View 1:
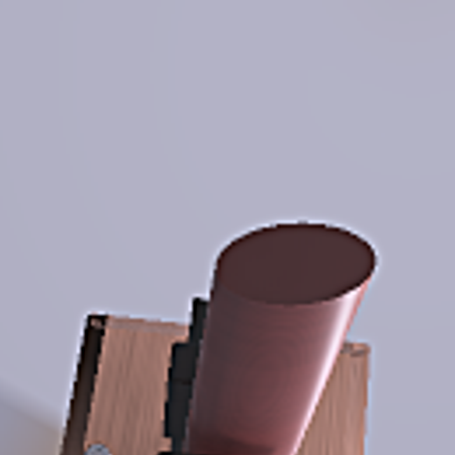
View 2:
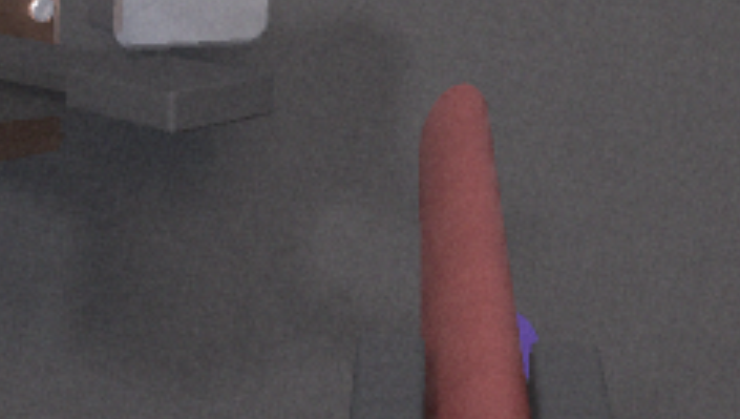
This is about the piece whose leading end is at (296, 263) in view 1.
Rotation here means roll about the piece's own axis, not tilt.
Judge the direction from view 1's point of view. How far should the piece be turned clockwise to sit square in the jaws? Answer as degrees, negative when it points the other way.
12
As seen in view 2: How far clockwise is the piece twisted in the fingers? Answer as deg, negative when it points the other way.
12
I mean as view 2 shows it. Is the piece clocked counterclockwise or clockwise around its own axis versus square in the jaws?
clockwise
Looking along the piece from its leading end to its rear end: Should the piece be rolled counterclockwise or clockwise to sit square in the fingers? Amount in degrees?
12° clockwise
